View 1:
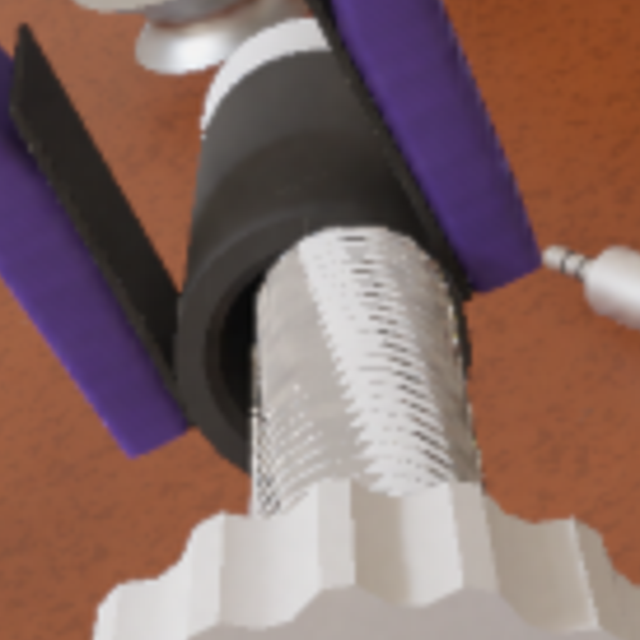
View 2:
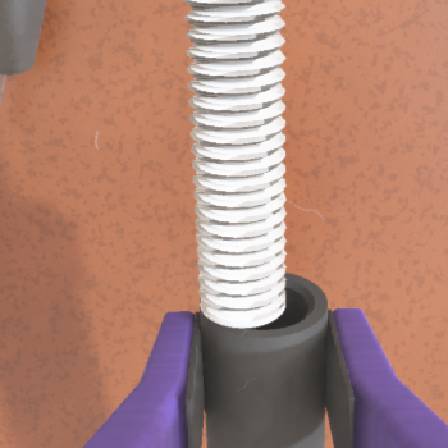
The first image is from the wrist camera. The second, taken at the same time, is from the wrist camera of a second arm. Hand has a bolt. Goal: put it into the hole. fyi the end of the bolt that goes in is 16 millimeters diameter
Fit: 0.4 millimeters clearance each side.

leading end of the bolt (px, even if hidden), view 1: (354, 316)
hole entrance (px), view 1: (322, 356)
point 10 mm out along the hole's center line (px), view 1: (323, 398)
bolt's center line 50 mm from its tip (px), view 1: (372, 568)
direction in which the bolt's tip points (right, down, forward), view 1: [0.02, -0.27, 0.96]
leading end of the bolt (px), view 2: (242, 306)
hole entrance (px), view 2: (263, 301)
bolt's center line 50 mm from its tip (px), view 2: (235, 34)
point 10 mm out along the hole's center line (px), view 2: (262, 253)
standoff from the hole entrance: 0 mm
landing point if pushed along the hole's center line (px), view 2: (242, 307)
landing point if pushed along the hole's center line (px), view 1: (354, 315)

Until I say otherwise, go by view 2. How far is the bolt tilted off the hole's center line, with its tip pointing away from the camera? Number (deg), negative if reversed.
-1

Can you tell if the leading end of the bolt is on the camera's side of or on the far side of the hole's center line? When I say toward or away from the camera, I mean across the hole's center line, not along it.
camera's side

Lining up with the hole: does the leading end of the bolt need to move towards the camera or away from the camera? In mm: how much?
away, 2 mm

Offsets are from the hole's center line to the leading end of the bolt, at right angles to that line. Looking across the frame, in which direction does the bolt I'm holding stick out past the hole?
To the left.

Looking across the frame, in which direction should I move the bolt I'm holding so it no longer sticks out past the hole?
To the right.
